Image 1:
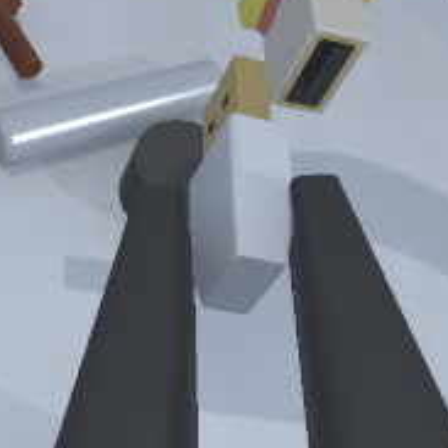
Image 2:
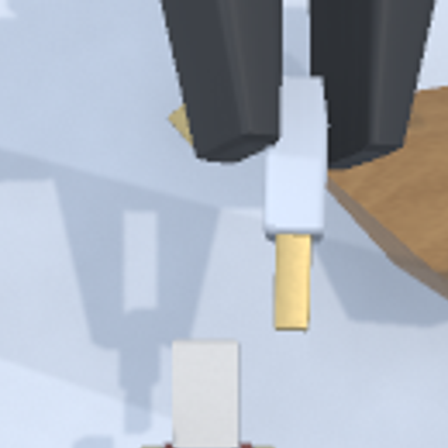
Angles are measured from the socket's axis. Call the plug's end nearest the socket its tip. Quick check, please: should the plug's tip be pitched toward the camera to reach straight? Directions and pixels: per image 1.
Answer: Yes
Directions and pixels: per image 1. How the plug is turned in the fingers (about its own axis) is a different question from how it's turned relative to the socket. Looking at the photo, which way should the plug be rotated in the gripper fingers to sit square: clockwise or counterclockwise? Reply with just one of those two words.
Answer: counterclockwise
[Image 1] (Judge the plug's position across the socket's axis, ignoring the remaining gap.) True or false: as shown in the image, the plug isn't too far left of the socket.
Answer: False
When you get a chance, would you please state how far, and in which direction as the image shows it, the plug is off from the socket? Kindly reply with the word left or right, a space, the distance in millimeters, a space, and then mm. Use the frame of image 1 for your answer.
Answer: left 11.5 mm
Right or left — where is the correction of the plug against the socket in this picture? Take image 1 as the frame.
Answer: Right
